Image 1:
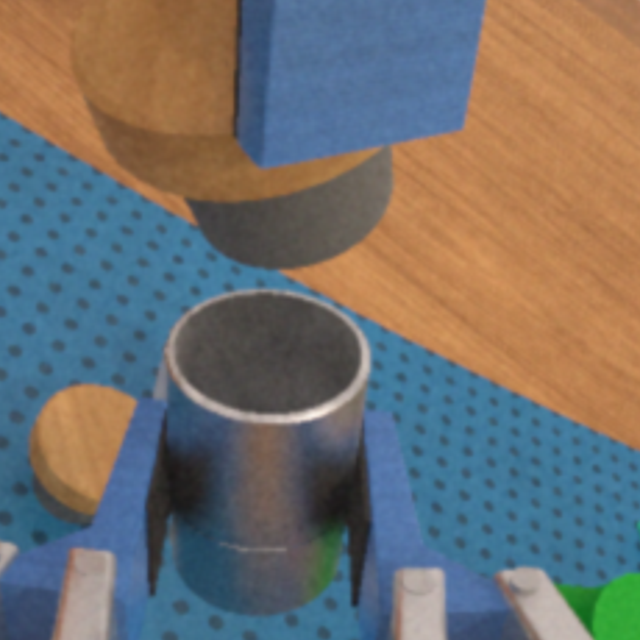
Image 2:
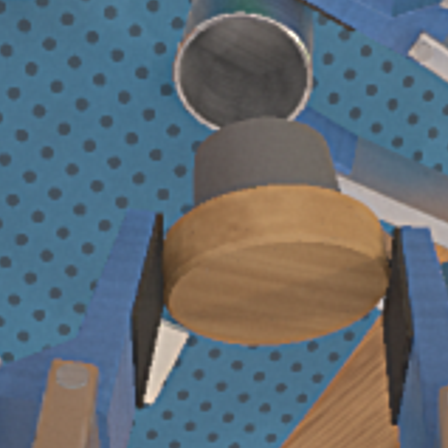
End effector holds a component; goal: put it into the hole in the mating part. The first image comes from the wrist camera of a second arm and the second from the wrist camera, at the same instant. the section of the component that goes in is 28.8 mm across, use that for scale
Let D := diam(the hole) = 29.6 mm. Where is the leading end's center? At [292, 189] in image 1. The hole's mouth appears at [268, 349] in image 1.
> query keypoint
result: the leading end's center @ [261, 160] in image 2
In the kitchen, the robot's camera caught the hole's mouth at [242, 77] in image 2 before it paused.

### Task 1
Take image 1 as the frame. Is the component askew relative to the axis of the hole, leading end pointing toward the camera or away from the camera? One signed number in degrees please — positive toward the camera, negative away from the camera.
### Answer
-17

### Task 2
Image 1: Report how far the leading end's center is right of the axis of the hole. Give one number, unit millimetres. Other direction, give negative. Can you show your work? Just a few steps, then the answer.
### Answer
Leading end at [292, 189], hole at [268, 349]
Gap along the axis ≈ 33.2 mm
Pushed straight in, it lands at [280, 374]
Its miss has a component of 13.6 px right
Scale that way ≈ 6.51 px/mm
Offset = 13.6 / 6.51 = 2.1 mm
Answer: +2.1

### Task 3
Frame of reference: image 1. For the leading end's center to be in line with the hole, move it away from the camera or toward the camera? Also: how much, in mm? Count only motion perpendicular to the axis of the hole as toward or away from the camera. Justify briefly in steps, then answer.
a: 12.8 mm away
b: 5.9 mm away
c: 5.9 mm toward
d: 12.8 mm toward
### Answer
Image 1: leading end at [292, 189], hole at [268, 349]
Image 2: leading end at [261, 160], hole at [242, 77]
Let g be the gap along the axis, d the offset away from image 1's camera, and s the offset to the right in image 1
s ≈ 2.1 mm
In image 1 it looks 21.3 mm out along the axis: 0.76 g + 0.66 d - 0.01 s = 21.3
In image 2 it looks 6.2 mm across the axis (right is positive): -0.93 d + 0.36 s = 6.2
Solving: g = 33.1 mm, d = -5.9 mm
Answer: b

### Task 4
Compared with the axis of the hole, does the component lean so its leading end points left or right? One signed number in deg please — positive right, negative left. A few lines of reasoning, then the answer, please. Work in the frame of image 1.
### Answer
Leading end at [292, 189]
10 mm back along its center line: [277, 136]
If it were straight, that would be at [296, 121]
The difference has a component of 18.0 px left
At about 7.93 px/mm, that's 18.0 / 7.93 = 2.3 mm
Its back end leans asin(2.3 / 10) = 13° that way, so its leading end points right
Answer: +13
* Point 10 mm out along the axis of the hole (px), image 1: [270, 299]
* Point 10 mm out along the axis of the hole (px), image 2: [239, 98]
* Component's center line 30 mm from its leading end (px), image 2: [278, 291]
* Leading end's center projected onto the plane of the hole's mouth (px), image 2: [269, 82]

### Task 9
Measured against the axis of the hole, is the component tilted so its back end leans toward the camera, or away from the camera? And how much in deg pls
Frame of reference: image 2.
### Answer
Away, 19°

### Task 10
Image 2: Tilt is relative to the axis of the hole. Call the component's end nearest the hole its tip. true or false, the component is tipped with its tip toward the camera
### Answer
true
